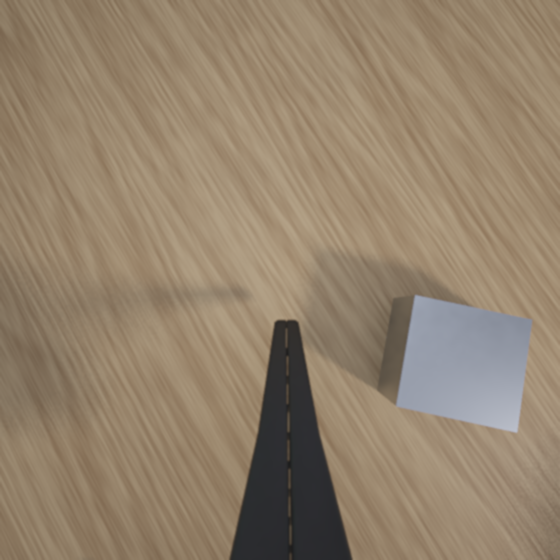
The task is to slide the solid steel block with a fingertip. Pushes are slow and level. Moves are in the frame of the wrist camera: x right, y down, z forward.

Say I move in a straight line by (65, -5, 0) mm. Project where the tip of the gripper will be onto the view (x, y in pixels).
(442, 309)

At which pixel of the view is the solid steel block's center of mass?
(448, 357)

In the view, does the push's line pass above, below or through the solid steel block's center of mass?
Above it

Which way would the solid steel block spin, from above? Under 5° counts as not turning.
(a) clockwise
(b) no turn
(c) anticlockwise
a

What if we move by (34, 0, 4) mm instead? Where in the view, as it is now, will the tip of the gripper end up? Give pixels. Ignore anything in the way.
(365, 321)
